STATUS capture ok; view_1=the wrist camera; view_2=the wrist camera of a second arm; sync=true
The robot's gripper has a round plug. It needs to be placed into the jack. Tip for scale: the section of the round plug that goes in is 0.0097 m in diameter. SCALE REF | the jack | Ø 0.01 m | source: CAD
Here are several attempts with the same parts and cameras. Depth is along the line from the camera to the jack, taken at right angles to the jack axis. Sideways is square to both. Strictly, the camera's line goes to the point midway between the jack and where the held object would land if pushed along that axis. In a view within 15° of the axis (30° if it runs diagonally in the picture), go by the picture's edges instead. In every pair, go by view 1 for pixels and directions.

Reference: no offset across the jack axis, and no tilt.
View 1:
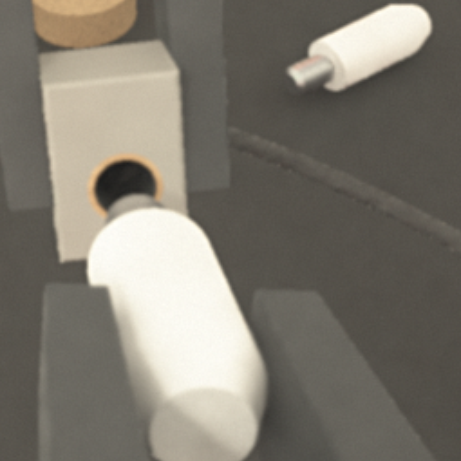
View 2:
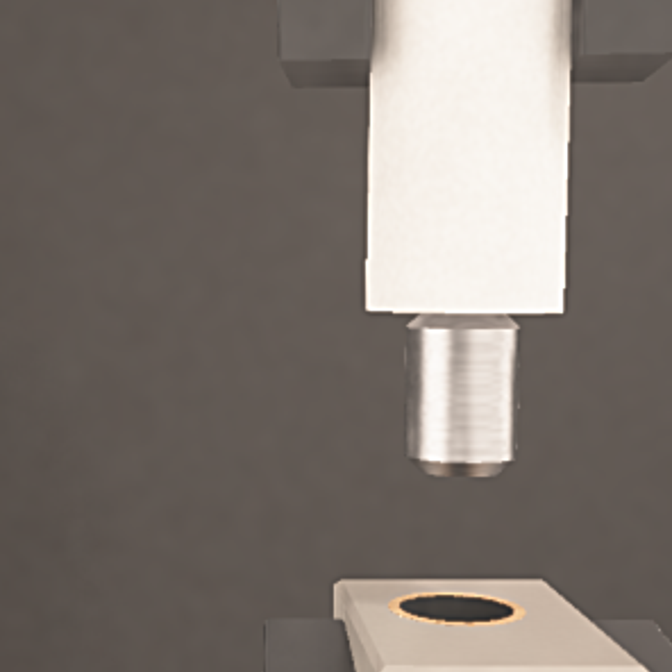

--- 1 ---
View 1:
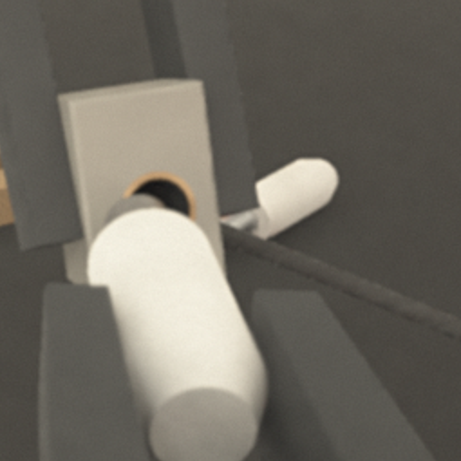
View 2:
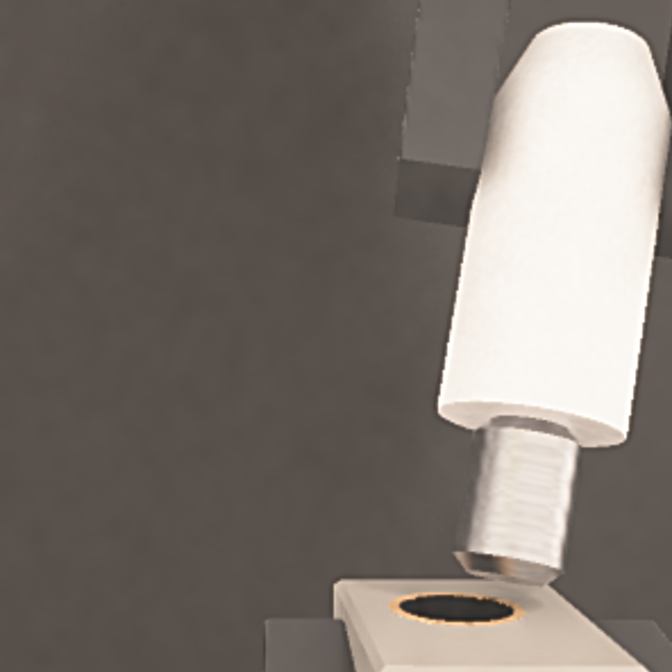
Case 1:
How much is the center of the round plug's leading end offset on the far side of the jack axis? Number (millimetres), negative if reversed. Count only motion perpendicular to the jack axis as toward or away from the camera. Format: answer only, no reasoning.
-3.4
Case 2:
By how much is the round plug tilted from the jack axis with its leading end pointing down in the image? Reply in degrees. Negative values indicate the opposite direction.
-19

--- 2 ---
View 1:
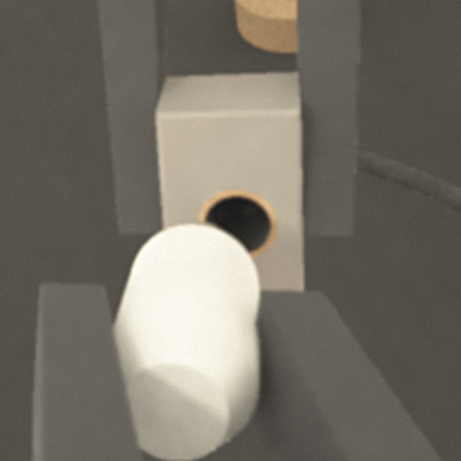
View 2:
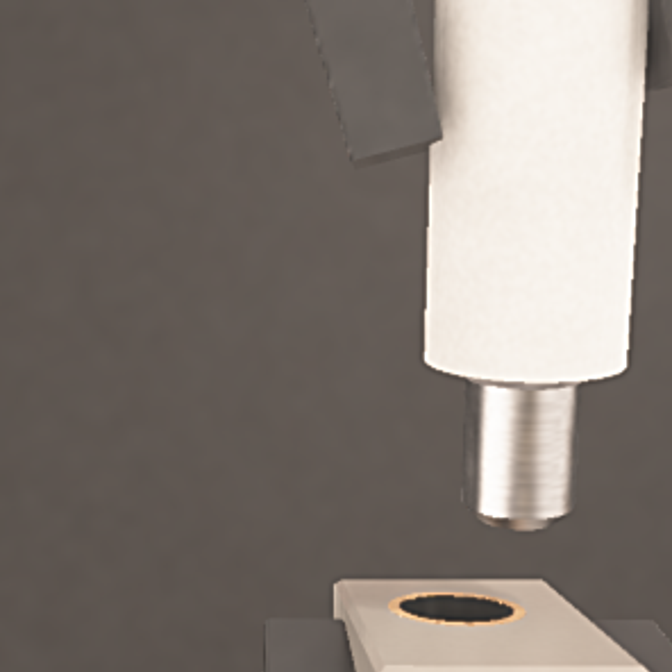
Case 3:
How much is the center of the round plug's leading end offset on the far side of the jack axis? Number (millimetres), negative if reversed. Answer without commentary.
0.8
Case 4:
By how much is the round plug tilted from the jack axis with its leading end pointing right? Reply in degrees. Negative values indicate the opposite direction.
0

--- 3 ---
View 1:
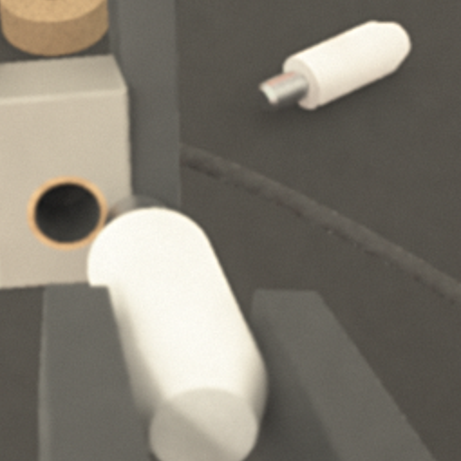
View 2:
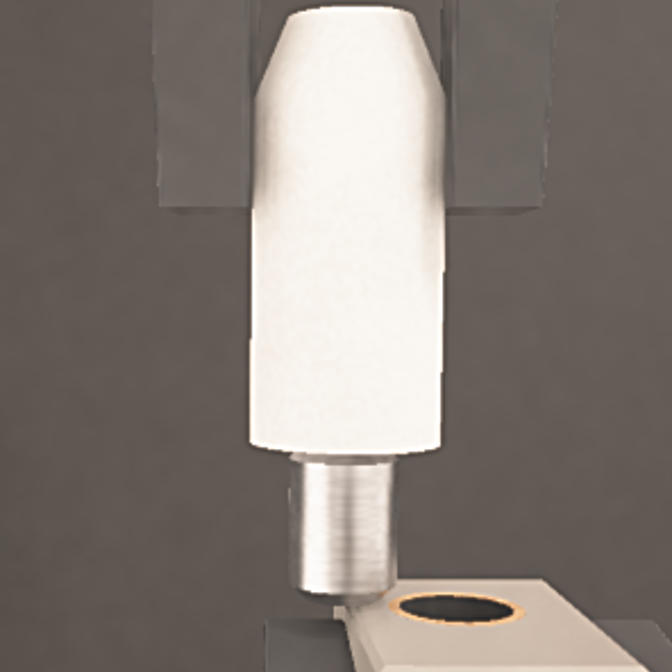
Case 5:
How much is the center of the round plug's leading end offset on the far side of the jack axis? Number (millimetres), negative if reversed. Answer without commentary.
3.6
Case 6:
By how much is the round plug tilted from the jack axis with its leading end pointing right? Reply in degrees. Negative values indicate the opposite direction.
0

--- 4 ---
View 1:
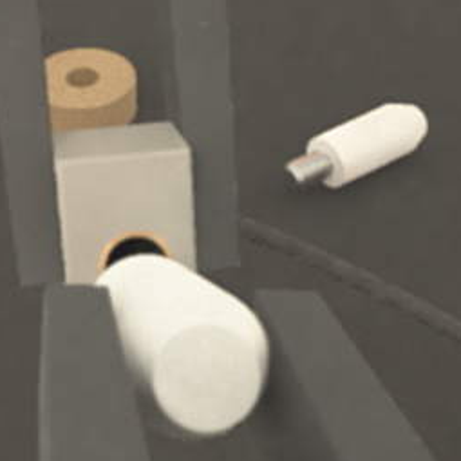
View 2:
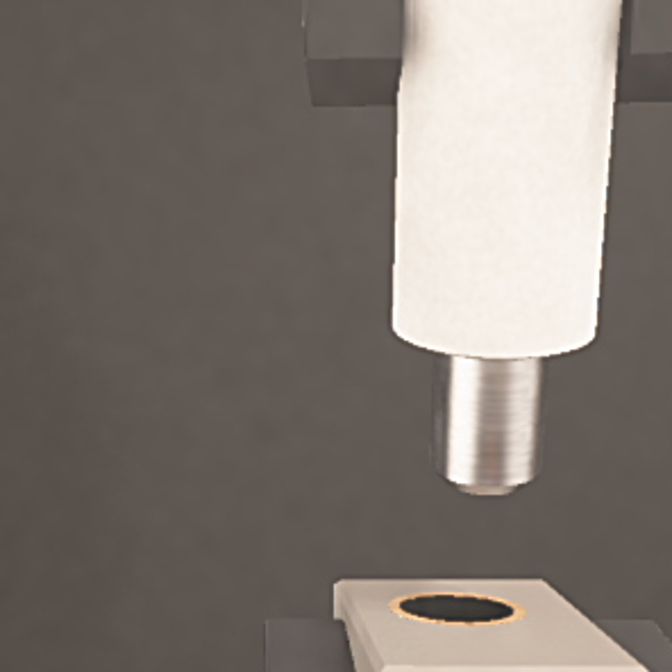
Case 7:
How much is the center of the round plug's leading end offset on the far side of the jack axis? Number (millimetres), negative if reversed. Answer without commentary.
0.3
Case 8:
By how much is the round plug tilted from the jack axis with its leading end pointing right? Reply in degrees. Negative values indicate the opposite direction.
-6
